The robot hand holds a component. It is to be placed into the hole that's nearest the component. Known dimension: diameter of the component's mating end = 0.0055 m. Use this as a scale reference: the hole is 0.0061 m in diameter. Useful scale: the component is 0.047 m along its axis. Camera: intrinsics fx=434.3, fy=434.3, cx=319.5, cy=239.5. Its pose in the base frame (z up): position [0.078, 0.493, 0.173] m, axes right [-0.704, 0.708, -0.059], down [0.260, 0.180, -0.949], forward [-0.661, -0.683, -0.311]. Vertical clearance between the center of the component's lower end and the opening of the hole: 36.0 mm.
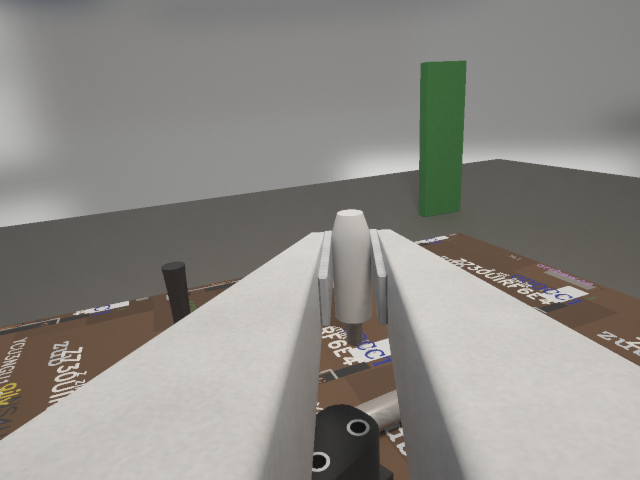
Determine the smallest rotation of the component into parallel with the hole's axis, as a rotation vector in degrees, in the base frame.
[0, 0, 0]
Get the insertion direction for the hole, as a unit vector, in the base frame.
[0.00, 0.00, -1.00]
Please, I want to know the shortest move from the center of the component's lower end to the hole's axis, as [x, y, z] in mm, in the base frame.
[0.0, 0.0, 0.0]
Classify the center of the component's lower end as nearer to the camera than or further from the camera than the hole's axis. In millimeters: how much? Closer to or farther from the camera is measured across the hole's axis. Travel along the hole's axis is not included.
0 mm
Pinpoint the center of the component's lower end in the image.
x=354, y=343
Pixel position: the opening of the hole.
x=358, y=427
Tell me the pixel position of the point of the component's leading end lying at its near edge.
x=354, y=346
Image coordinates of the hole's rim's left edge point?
x=349, y=427
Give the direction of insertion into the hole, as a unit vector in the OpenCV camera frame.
[0.06, 0.95, 0.31]
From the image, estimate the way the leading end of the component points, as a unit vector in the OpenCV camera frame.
[0.06, 0.95, 0.31]
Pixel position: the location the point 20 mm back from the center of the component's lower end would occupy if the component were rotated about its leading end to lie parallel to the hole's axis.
x=352, y=290
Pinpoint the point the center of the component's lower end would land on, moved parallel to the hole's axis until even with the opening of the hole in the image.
x=358, y=427
